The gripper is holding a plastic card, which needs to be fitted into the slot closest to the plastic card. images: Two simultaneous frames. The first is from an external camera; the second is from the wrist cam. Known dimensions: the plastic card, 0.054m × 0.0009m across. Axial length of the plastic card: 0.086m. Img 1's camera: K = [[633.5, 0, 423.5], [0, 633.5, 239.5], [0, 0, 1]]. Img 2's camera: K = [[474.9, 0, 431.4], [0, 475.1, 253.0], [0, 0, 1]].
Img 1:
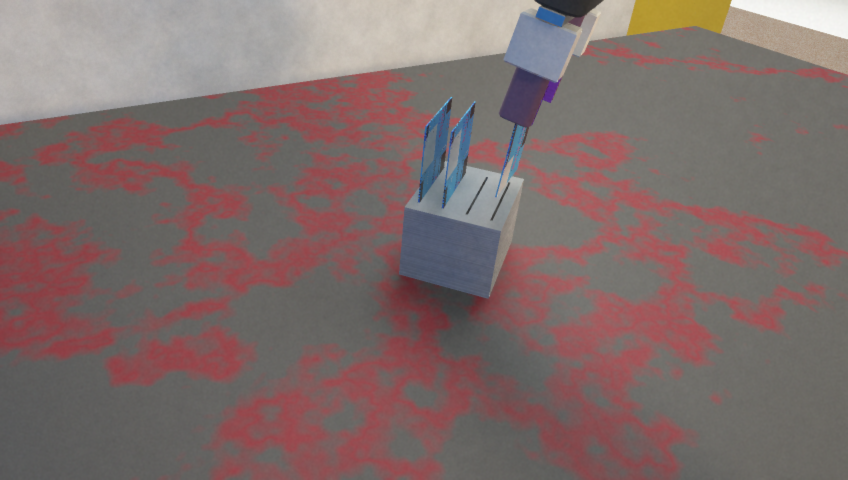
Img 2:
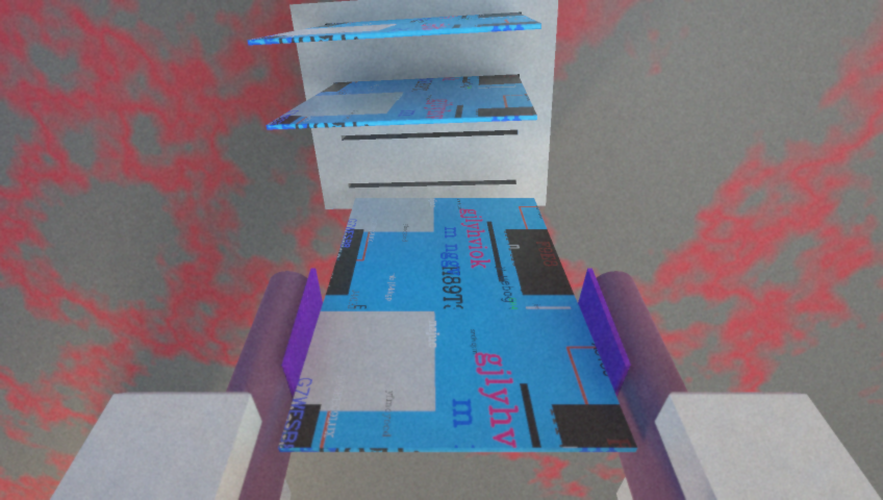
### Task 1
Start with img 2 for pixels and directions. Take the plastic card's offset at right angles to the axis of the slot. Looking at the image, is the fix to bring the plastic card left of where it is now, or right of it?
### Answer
The fix is to bring it left.
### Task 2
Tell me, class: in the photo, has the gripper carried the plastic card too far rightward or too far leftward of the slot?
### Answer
It has carried it too far rightward.
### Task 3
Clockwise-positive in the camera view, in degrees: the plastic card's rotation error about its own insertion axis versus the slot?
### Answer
3°
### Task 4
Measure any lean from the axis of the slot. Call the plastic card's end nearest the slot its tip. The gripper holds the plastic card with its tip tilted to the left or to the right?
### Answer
The tip is tilted to the left.
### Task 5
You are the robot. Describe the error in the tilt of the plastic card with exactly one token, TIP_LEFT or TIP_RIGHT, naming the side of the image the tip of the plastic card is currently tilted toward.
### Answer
TIP_LEFT
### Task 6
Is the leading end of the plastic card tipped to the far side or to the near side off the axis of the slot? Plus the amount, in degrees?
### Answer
3 degrees to the near side
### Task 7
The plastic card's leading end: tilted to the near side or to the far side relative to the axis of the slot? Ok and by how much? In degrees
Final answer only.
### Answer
3 degrees to the near side
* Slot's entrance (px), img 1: (500, 200)
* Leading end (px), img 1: (506, 182)
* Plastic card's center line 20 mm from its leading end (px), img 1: (514, 154)
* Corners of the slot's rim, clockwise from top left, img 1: (508, 182), (510, 183), (492, 220), (490, 219)
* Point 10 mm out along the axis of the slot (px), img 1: (503, 186)
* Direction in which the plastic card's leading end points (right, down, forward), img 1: [-0.18, 0.85, 0.50]
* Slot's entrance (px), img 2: (430, 183)
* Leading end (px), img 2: (444, 198)
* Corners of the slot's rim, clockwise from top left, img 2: (350, 183), (513, 179), (513, 184), (351, 187)
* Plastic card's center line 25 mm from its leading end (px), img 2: (447, 241)
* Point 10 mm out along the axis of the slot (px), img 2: (427, 195)
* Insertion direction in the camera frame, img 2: [0.09, -0.48, 0.87]
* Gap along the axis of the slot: 10.8 mm
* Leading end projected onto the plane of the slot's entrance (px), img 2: (447, 186)
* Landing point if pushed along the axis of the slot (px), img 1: (504, 197)
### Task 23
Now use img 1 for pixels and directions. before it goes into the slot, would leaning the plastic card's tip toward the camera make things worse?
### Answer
yes
